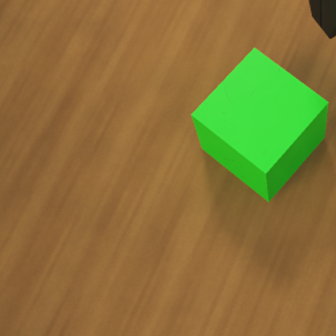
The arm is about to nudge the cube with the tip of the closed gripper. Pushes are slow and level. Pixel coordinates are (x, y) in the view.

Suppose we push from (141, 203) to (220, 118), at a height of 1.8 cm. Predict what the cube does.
It slides, and turns clockwise by about 20° (seen from above).
